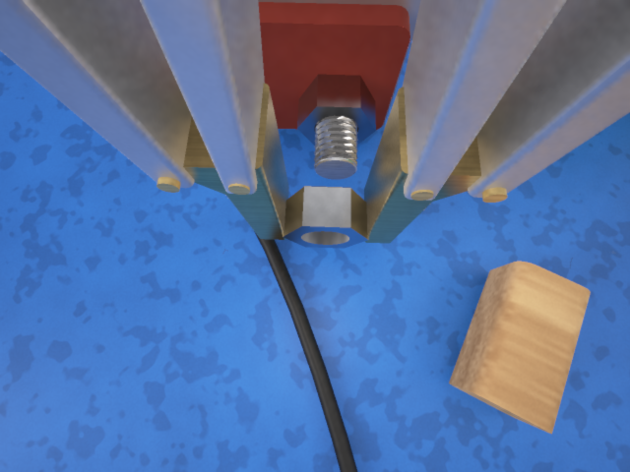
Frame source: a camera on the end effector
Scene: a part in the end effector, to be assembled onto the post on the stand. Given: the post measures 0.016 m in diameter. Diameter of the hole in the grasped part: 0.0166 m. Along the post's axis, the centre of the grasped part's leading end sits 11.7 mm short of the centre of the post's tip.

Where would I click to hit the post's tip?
(335, 170)
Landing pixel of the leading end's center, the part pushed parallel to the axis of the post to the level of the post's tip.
(327, 172)
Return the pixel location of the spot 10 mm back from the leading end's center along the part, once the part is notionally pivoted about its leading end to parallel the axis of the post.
(325, 228)
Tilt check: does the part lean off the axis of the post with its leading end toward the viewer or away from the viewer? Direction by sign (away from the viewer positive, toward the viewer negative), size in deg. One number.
0
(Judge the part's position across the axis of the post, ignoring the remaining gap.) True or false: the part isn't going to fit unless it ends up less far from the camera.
True
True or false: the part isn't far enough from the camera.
False
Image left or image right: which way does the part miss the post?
Image left
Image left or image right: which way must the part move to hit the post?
Image right
